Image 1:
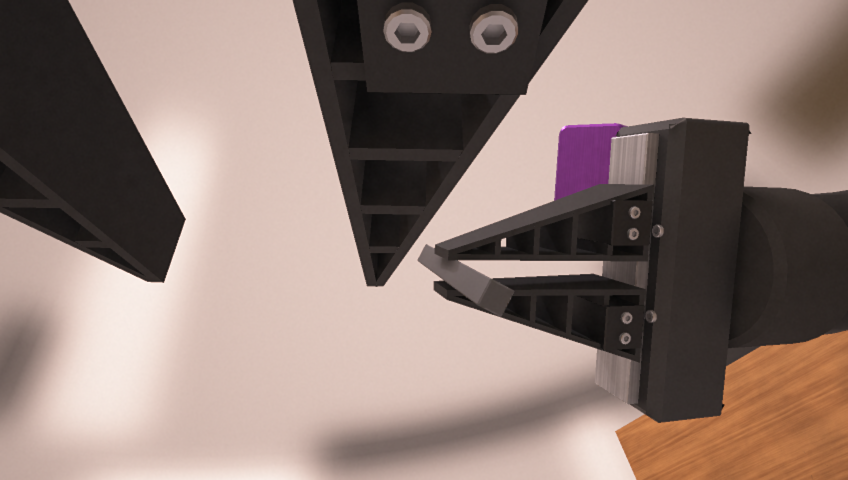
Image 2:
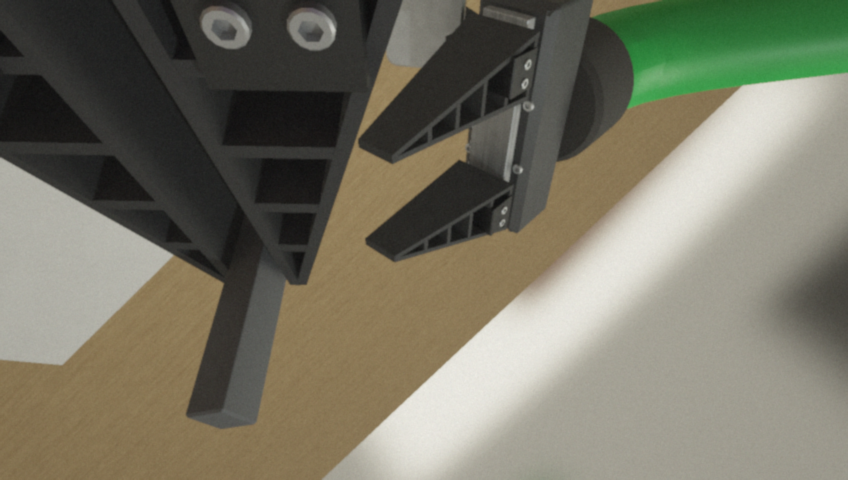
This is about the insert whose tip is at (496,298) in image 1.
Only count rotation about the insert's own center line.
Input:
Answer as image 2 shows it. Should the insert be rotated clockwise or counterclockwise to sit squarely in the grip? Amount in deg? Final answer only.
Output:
27° clockwise

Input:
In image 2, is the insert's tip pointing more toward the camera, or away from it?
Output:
Away
